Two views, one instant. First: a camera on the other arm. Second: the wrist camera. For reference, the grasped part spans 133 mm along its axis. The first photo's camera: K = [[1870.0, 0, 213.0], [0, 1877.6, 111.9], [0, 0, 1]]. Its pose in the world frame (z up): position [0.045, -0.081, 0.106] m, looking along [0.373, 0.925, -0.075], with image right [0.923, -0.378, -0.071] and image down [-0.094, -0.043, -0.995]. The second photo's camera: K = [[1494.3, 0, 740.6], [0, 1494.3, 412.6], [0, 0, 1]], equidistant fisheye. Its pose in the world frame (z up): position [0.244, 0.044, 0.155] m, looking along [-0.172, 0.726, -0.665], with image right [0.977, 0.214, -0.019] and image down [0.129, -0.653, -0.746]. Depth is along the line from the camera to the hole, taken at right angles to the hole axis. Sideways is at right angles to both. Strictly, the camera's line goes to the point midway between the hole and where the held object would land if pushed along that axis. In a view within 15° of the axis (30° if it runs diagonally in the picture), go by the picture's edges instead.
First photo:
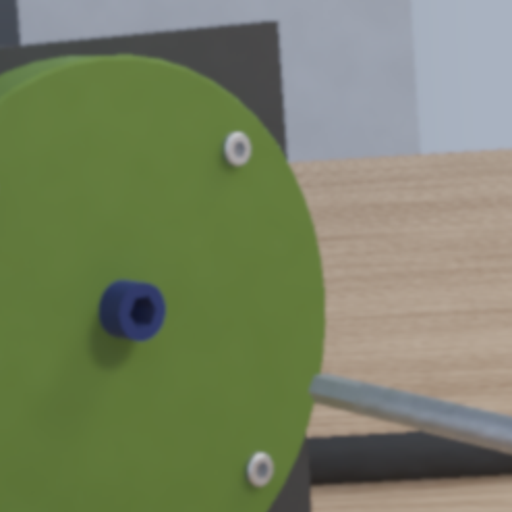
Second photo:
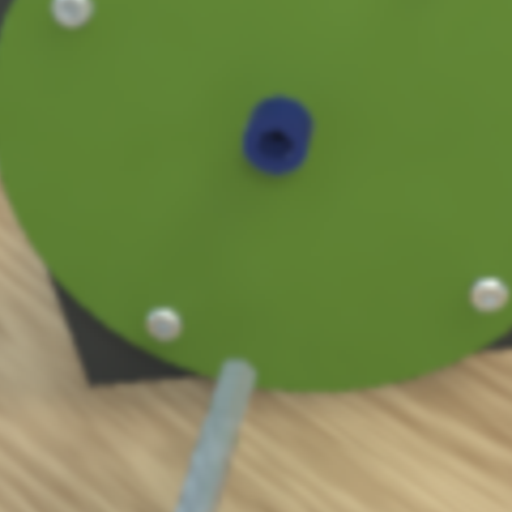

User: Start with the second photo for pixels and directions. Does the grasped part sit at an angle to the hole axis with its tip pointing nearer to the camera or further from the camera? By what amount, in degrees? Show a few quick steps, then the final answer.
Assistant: Tip at [238, 372]
20 mm back along its center line: [202, 492]
If it were straight, that would be at [212, 489]
The difference has a component of 5.6 px further from the camera
At about 6.31 px/mm, that's 5.6 / 6.31 = 0.9 mm
Its rear end leans asin(0.9 / 20) = 3° that way, so its tip points nearer to the camera
Answer: nearer, 3°
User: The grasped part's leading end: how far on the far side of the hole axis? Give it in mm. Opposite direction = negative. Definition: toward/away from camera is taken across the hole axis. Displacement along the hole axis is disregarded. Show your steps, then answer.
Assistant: The second photo: tip at [238, 372], hole at [275, 145]
The first photo: tip at [319, 388], hole at [142, 311]
Let g be the gap along the axis, d the offset away from the second photo's camera, and s the offset to the right in the second photo
s ≈ 3.1 mm
In the second photo it looks 27.2 mm out along the axis: 0.54 g + 0.84 d - 0.01 s = 27.2
In the first photo it looks 26.7 mm out along the axis: 0.62 g - 0.11 d + 0.77 s = 26.7
Solving: g = 40.4 mm, d = 6.5 mm
Answer: +6.5
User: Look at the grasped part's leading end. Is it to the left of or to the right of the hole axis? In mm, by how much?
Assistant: right, 3.1 mm
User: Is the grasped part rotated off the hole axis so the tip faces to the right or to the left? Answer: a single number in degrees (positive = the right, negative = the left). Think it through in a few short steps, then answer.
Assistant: Tip at [238, 372]
20 mm back along its center line: [202, 492]
If it were straight, that would be at [212, 489]
The difference has a component of 8.7 px to the left
At about 8.91 px/mm, that's 8.7 / 8.91 = 1.0 mm
Its rear end leans asin(1.0 / 20) = 3° that way, so its tip points to the right
Answer: +3
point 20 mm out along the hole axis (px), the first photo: [224, 324]
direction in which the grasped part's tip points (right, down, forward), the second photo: [-0.04, -0.68, 0.73]
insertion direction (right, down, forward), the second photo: [-0.10, -0.66, 0.74]
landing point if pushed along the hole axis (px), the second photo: [285, 189]
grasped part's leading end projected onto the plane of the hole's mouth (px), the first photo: [146, 357]
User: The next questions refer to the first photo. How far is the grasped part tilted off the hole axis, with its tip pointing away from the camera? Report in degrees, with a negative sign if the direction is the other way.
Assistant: +3
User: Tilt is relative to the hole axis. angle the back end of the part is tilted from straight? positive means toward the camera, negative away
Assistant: +3°
